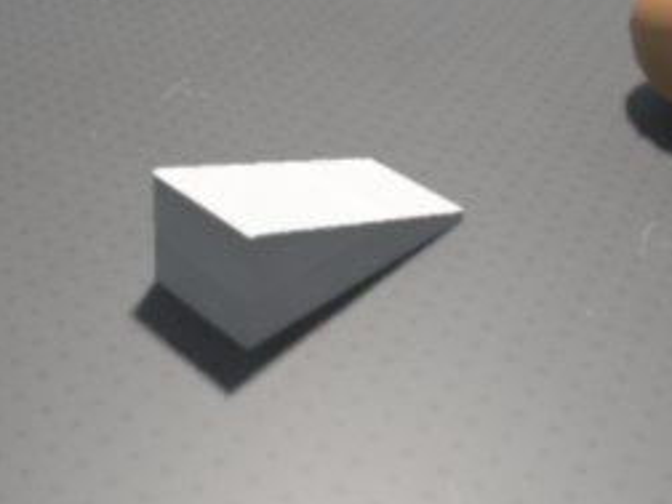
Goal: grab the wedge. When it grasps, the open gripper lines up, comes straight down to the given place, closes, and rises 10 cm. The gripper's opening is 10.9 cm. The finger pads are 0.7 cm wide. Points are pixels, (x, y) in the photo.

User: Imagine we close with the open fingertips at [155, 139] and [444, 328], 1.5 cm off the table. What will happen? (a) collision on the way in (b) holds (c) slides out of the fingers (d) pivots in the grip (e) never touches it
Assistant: b
